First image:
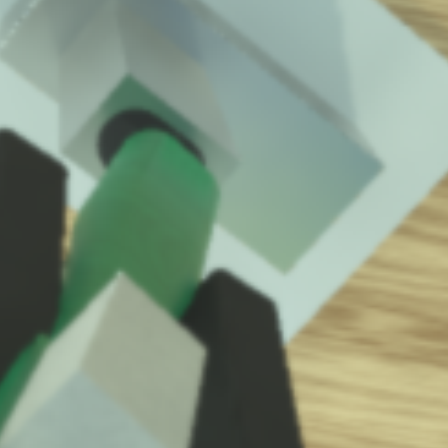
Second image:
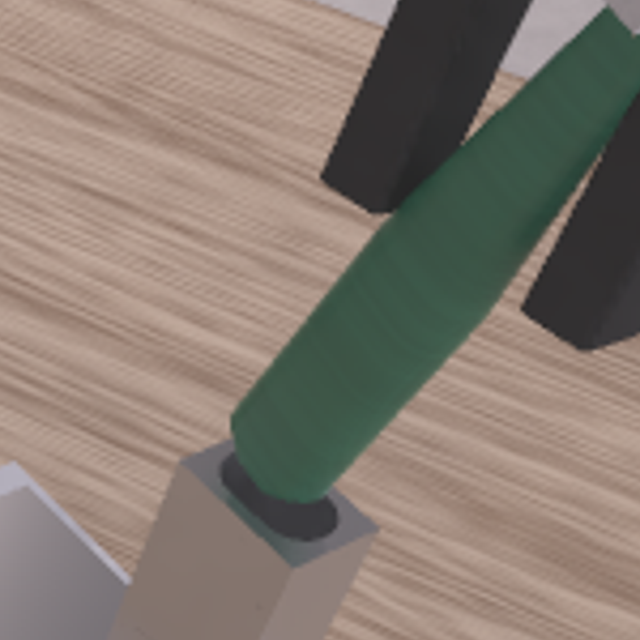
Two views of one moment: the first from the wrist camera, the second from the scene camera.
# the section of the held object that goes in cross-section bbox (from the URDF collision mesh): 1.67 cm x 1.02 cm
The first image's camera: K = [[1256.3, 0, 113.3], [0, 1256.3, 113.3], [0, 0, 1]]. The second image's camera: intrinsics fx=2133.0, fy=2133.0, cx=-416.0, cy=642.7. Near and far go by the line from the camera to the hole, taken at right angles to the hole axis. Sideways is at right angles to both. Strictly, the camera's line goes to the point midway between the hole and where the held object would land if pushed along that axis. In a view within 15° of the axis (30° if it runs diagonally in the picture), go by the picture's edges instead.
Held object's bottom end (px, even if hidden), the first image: (170, 174)
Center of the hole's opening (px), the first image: (151, 157)
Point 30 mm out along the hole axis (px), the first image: (168, 238)
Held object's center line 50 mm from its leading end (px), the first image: (130, 269)
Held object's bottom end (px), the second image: (265, 467)
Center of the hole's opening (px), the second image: (278, 494)
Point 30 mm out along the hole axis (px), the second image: (356, 323)
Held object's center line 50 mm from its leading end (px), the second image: (469, 228)
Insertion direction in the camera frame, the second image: [-0.08, 0.65, 0.76]
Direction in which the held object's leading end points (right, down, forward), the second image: [-0.19, 0.48, 0.86]
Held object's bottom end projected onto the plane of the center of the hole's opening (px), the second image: (260, 479)
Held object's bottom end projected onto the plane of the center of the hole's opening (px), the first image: (169, 168)

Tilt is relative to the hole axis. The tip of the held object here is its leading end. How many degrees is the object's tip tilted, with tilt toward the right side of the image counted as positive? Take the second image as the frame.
-11°

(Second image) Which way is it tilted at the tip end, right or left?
left

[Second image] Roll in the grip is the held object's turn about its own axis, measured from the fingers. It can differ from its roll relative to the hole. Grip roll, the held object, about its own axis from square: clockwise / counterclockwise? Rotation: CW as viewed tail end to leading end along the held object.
Clockwise

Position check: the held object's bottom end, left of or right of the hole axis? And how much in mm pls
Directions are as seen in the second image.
Left, 3 mm

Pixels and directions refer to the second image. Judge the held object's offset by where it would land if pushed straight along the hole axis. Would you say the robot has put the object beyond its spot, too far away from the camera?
Yes

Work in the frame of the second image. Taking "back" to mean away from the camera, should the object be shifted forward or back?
forward

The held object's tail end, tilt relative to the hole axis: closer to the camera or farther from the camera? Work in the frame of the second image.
Closer

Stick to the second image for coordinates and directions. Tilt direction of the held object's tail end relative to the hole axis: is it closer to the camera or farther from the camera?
Closer

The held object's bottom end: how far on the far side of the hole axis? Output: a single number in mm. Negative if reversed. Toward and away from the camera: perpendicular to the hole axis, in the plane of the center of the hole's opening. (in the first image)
2
